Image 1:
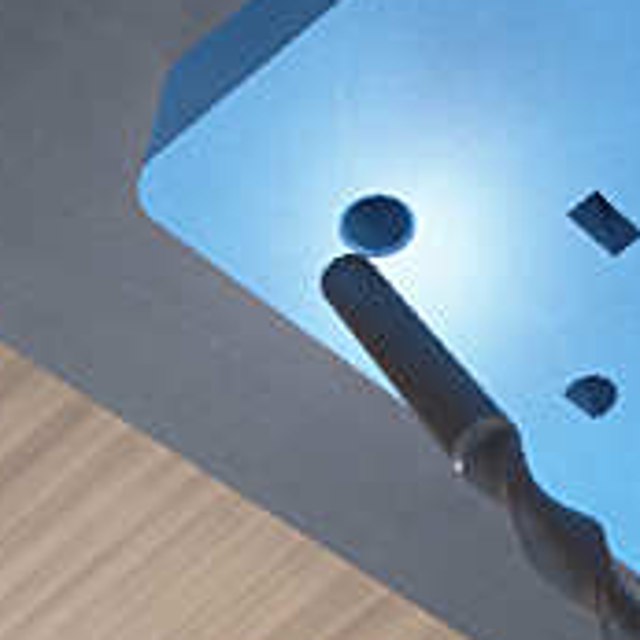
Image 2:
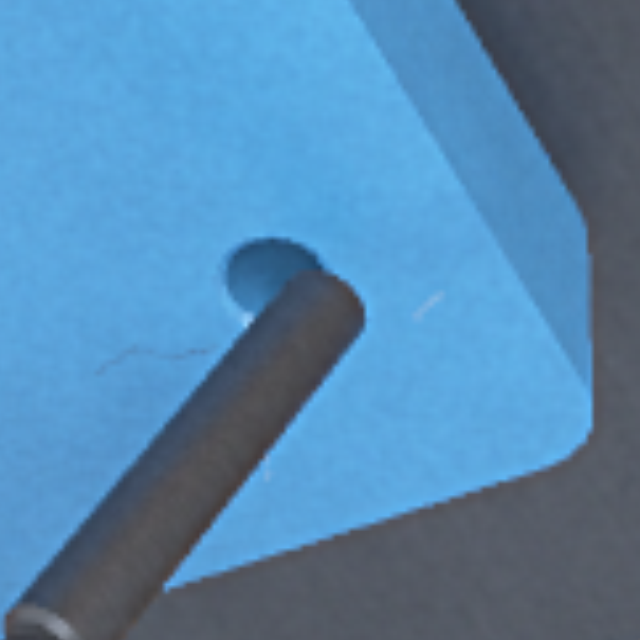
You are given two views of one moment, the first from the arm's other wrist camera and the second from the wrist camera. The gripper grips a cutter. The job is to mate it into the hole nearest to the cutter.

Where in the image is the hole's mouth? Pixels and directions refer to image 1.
[377, 226]

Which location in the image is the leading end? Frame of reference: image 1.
[345, 277]

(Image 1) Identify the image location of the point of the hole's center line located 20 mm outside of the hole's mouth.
[380, 353]

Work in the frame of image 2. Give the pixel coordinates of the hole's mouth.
[274, 285]

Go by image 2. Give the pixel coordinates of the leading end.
[327, 302]

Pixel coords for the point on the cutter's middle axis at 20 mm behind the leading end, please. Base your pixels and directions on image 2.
[164, 503]

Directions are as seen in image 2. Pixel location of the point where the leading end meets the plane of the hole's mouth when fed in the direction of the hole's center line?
[333, 262]

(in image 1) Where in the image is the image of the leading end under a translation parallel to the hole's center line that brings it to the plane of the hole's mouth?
[346, 251]

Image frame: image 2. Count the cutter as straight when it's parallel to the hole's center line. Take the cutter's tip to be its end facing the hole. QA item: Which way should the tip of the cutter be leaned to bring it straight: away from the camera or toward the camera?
The tip should be leaned 5° away from the camera.

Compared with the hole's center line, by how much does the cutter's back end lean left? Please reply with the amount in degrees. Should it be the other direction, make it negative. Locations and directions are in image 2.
+20

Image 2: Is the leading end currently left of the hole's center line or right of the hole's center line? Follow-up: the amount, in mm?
3.3 mm right

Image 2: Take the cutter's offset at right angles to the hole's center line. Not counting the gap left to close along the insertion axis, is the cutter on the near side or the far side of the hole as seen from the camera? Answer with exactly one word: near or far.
near

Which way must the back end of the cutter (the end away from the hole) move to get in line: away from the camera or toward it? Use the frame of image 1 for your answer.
Away from the camera

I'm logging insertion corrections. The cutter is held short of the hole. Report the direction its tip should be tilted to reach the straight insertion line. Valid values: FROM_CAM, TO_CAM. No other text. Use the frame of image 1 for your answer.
TO_CAM
